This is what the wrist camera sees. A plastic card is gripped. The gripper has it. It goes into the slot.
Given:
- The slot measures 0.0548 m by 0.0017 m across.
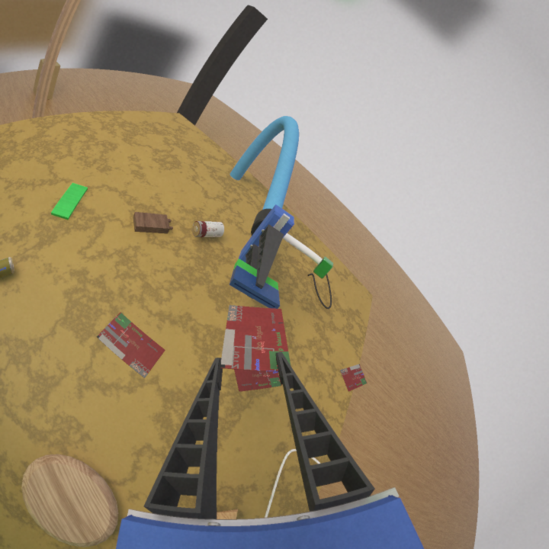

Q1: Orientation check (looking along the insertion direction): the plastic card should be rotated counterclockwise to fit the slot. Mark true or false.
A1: False
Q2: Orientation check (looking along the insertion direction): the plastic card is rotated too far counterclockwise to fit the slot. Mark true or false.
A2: True
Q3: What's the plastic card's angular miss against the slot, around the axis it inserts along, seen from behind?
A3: 28.2 degrees counterclockwise
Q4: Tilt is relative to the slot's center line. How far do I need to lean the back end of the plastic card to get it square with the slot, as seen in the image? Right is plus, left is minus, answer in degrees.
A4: -2.0°
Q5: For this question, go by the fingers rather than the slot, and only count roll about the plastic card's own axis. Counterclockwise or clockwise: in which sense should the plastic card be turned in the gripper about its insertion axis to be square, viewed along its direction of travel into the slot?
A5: Counterclockwise
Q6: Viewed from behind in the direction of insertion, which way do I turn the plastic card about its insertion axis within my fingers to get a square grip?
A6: Anticlockwise
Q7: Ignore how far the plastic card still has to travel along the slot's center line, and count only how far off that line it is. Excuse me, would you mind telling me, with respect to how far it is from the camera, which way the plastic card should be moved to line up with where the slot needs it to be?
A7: Farther from the camera
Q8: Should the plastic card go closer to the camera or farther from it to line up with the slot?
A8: Farther
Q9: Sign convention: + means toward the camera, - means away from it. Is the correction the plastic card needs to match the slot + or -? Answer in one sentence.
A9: The correction is -.
